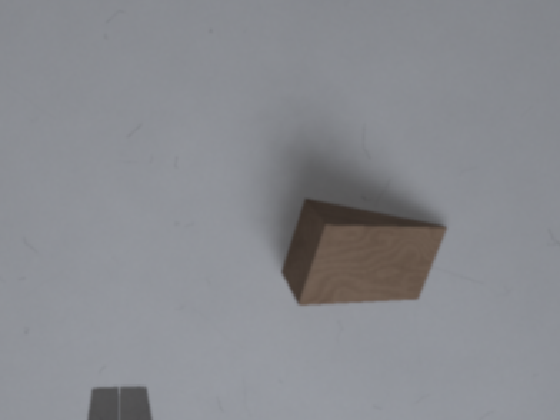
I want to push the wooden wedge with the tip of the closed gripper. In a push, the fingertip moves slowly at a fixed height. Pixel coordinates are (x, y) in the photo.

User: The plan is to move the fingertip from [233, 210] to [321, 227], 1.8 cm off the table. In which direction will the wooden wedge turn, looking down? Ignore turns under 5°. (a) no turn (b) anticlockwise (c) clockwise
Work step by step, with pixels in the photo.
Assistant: In the photo, it goes mostly right.
The center of mass is at [350, 255]. Projected to the push's height, it's at [353, 259].
The push's line passes above the center of mass.
Pushing right, above the center of mass, turns it clockwise.
Answer: c
